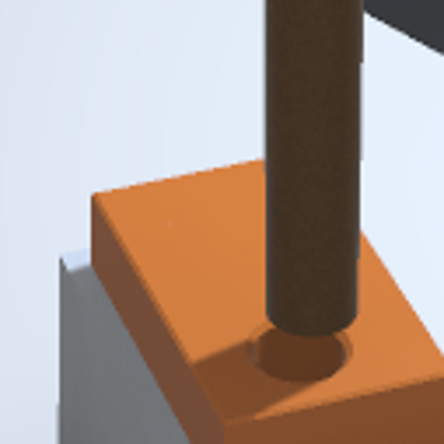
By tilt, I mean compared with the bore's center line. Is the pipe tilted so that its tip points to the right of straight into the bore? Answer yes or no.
yes

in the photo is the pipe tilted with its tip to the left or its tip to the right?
right

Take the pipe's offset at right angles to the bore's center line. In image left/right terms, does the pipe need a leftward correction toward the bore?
Yes

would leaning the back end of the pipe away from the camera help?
no

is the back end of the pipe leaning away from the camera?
yes

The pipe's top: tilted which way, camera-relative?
Away from the camera.
